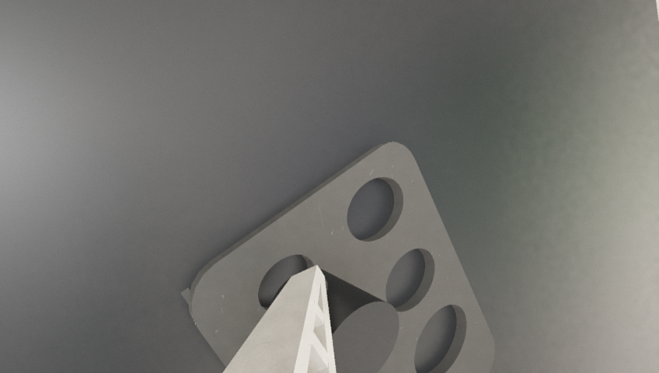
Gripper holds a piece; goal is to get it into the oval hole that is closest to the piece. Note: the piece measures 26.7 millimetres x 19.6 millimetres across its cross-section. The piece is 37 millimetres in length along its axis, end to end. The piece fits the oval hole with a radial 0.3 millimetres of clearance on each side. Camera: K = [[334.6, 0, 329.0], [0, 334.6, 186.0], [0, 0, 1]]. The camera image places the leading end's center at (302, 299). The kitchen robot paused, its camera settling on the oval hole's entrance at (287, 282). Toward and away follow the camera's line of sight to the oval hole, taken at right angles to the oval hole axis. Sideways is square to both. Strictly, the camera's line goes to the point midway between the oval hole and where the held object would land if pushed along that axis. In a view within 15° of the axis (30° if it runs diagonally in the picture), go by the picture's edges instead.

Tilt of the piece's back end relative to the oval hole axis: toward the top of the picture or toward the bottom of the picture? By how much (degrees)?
down, 4°
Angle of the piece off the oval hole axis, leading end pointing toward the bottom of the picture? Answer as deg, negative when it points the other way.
-4
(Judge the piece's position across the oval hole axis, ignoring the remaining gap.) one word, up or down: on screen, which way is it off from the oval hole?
down
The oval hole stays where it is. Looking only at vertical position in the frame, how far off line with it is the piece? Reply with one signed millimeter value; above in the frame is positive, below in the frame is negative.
-3.1 mm
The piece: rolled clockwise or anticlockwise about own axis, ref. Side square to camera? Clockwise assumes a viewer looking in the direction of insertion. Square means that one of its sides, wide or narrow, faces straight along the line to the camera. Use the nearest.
clockwise
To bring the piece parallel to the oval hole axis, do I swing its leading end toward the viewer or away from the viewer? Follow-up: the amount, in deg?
0°
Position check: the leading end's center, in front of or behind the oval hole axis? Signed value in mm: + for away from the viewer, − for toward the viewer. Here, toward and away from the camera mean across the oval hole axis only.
-1.9
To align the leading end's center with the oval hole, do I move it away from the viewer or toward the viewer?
away
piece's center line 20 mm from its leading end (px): (329, 320)
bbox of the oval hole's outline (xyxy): [258, 254, 314, 312]
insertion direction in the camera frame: [-0.53, 0.03, 0.85]
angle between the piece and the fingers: 34°
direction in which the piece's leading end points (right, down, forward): [-0.49, -0.03, 0.87]
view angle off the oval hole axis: 28°
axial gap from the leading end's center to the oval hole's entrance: 18.8 mm
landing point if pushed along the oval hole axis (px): (280, 287)
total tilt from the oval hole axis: 4°
